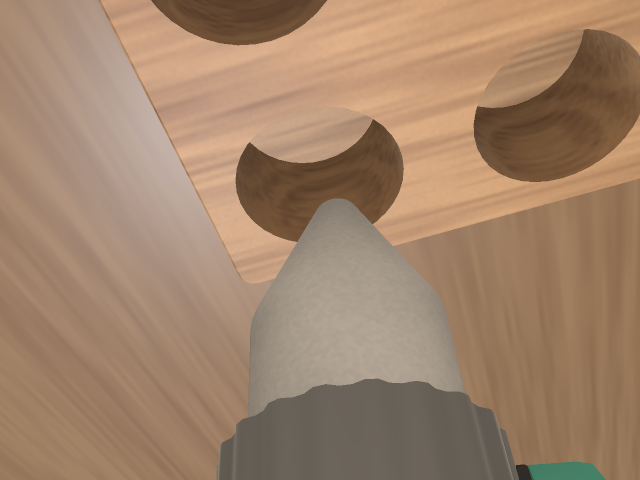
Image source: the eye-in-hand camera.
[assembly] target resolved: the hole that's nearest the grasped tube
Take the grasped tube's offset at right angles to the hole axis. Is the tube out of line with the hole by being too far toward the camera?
No
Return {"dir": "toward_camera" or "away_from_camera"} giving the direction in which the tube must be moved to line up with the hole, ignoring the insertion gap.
{"dir": "toward_camera"}
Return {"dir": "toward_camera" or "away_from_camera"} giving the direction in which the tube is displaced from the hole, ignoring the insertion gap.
{"dir": "away_from_camera"}
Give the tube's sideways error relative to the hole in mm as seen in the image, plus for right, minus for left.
+1.6 mm
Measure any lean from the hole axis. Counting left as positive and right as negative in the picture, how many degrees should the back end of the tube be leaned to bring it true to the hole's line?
-4°
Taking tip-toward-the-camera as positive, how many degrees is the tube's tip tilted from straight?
2 degrees
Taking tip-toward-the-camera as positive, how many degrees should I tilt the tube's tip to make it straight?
-2 degrees
